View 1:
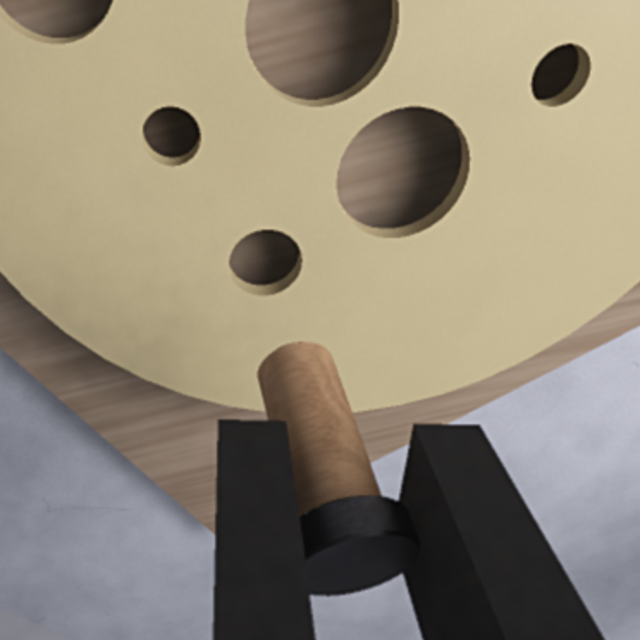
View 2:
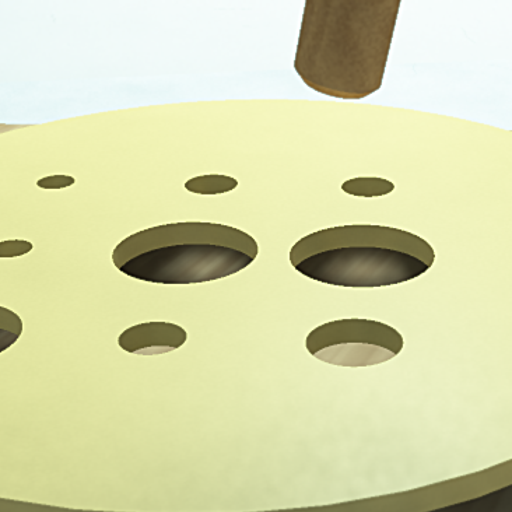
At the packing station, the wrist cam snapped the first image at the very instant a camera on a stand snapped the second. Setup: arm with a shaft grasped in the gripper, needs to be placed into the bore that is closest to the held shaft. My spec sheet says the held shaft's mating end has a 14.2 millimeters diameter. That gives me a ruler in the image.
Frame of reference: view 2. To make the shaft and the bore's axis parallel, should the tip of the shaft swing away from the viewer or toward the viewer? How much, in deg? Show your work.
If it were straight, the shaft would be seen about 73° from end-on
It's seen about 71° from end-on
Its rear end leans 73 - 71 = 2° toward the viewer, so its tip points away from the viewer
Final answer: Toward, 2°
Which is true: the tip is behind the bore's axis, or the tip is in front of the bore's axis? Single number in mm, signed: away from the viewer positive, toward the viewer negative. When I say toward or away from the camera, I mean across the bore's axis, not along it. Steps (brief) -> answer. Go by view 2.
View 2: tip at [335, 85], bore at [354, 341]
View 1: tip at [293, 362], bore at [265, 263]
Let g be the gap along the axis, d the offset away from view 2's camera, and s the offset to the right in view 2
s ≈ -2.8 mm
In view 2 it looks 40.1 mm out along the axis: 0.87 g + 0.49 d = 40.1
In view 1 it looks 0.9 mm across the axis (right is positive): 0.91 d + 0.41 s = 0.9
Solving: g = 44.8 mm, d = 2.3 mm
Final answer: 2.3
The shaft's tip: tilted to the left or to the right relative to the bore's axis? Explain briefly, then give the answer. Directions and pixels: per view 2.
Tip at [335, 85]
10 mm back along its center line: [348, 20]
If it were straight, that would be at [334, 18]
The difference has a component of 14.4 px to the right
At about 6.56 px/mm, that's 14.4 / 6.56 = 2.2 mm
Its rear end leans asin(2.2 / 10) = 13° that way, so its tip points to the left
Final answer: Left
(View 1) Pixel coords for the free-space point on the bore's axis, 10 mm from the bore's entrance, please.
[270, 284]
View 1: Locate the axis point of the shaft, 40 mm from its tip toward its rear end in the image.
[354, 564]
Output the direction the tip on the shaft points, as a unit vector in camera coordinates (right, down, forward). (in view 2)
[-0.22, 0.75, 0.63]
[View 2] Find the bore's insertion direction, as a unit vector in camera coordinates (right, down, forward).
[0.00, 0.79, 0.61]
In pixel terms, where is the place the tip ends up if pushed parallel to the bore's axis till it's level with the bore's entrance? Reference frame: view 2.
[338, 336]
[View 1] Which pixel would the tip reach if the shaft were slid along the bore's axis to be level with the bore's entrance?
[266, 250]
